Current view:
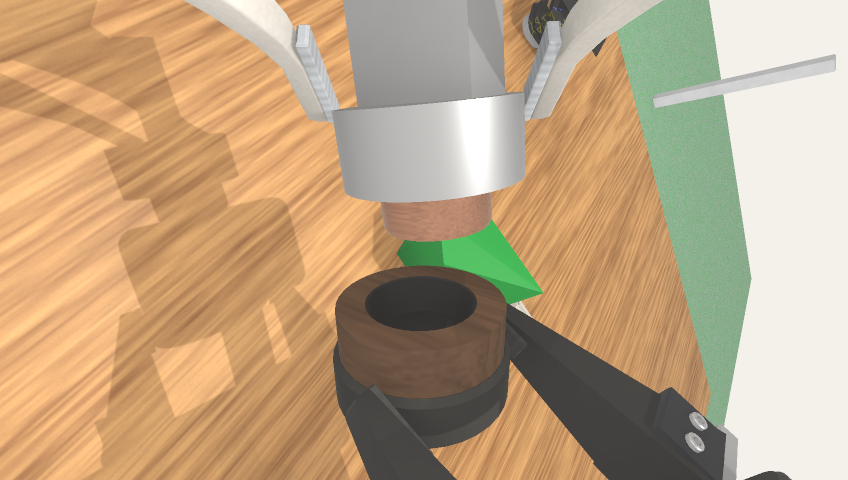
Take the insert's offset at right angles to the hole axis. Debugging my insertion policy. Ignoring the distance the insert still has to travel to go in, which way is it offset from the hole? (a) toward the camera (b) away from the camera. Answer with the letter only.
b
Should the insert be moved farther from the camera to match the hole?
No
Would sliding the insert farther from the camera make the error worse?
Yes
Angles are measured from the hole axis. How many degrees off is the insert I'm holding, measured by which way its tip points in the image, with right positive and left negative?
5°
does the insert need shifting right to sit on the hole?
no
